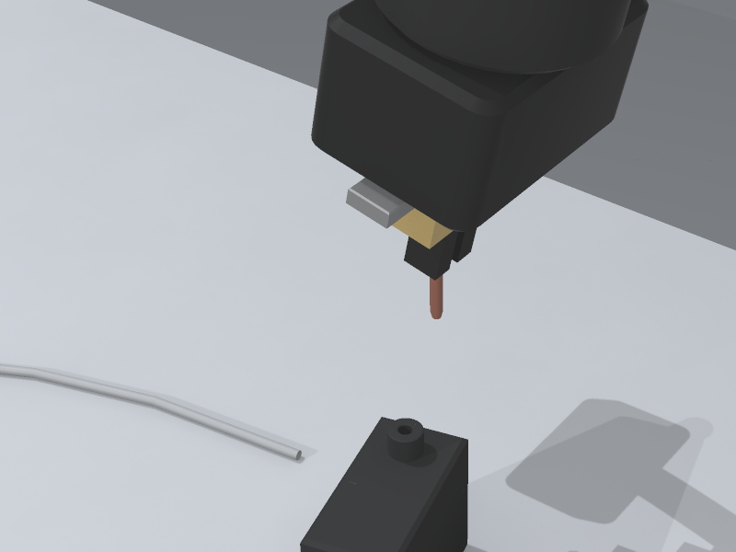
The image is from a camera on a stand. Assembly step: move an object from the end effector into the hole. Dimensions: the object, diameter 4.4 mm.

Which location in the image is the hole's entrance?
(405, 429)
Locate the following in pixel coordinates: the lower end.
(436, 316)
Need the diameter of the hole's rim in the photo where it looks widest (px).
14
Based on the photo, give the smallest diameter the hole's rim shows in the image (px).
10
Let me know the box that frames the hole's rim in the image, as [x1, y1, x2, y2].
[398, 424, 412, 434]
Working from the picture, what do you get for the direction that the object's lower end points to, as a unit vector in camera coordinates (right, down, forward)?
[0.03, 0.81, 0.58]
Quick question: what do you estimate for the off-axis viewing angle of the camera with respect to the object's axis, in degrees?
53
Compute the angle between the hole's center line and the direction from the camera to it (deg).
49
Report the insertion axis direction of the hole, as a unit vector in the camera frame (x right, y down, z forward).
[0.03, 0.81, 0.58]
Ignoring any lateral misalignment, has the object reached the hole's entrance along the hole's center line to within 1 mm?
no
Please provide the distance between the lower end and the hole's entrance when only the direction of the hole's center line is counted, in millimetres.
27.2
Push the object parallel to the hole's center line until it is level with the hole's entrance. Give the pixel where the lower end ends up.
(437, 380)
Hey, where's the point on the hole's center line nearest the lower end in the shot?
(403, 364)
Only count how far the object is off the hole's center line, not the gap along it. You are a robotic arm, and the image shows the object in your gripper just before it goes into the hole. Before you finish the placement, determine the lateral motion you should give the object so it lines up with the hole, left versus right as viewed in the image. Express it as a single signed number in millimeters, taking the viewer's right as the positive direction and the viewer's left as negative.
-10.8 mm
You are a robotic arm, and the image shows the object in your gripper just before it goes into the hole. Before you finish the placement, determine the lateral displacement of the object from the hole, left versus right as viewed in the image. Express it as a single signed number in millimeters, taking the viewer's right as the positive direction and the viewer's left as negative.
+10.8 mm
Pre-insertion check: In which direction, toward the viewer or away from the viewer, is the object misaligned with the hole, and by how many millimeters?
Away from the viewer, 24.9 mm
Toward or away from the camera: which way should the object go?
Toward the camera
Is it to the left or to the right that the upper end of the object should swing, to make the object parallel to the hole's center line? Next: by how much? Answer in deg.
0 degrees
